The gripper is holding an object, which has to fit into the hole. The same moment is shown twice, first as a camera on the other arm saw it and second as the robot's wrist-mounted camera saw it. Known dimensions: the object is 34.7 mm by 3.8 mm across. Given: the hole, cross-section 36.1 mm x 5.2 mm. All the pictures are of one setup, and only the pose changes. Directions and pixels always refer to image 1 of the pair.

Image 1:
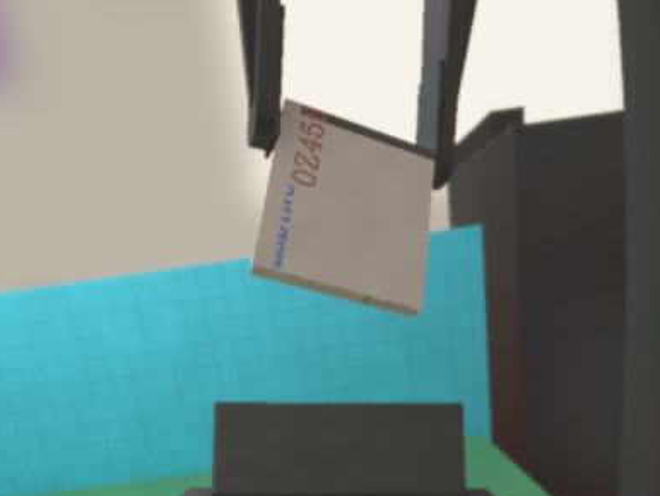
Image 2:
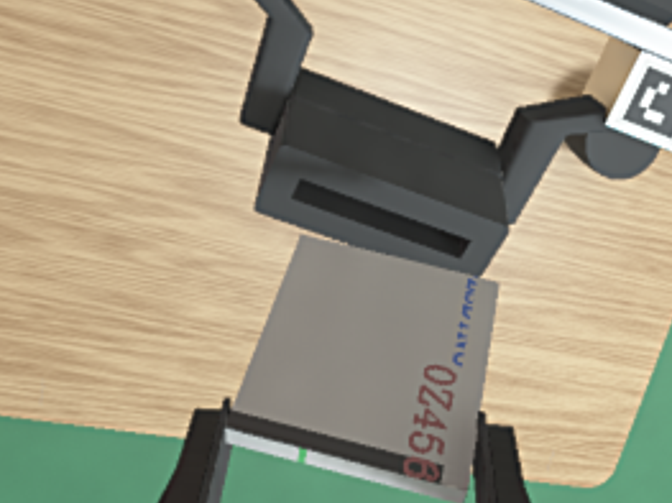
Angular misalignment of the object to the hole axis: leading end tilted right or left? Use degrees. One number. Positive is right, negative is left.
-7.1

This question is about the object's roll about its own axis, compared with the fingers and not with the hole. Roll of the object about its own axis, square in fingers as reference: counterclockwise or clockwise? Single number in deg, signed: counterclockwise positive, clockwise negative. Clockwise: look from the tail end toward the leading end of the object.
-4.6

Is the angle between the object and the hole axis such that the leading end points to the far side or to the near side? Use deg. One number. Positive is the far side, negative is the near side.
-9.8

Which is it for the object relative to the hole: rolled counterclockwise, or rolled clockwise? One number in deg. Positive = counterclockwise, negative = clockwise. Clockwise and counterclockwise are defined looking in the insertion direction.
+15.0

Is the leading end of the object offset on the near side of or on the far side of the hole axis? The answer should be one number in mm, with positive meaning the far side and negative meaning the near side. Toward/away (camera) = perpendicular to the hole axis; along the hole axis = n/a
-7.5

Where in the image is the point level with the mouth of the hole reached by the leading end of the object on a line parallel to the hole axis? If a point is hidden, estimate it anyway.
(337, 403)

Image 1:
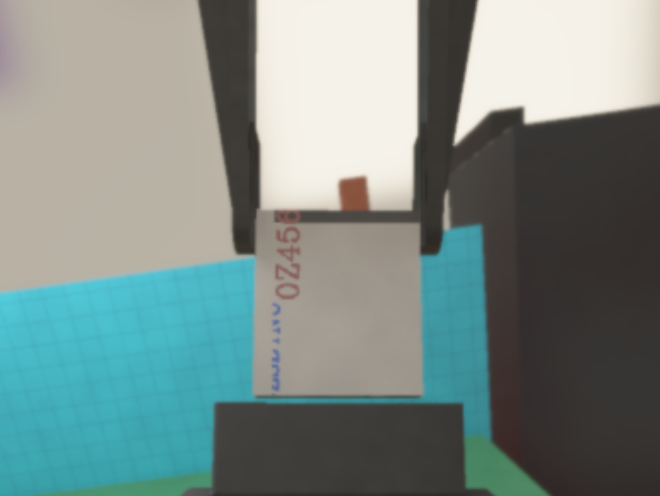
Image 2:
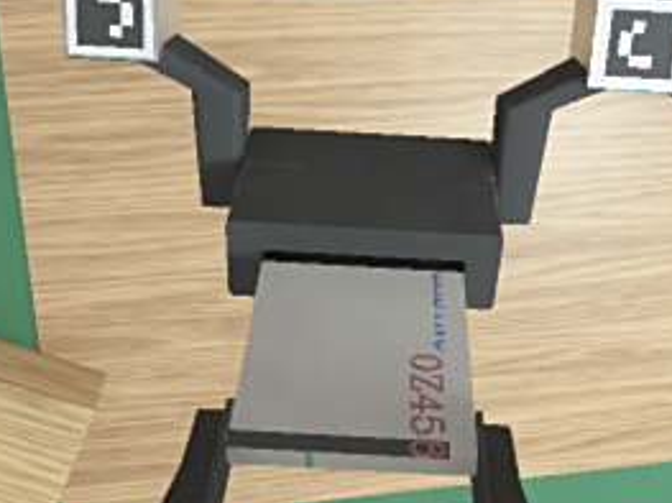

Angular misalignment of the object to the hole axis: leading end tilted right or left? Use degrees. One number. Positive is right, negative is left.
0.0

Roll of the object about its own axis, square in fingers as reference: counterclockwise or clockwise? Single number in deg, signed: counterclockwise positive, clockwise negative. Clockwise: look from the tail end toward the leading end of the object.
0.0

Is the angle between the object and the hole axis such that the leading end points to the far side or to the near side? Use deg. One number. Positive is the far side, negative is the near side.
0.0

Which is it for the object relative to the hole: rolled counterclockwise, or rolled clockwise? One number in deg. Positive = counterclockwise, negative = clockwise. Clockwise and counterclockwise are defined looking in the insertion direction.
0.0

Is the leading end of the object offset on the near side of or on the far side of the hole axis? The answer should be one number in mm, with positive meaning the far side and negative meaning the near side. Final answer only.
0.0

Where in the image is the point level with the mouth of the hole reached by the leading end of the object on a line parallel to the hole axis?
(337, 407)
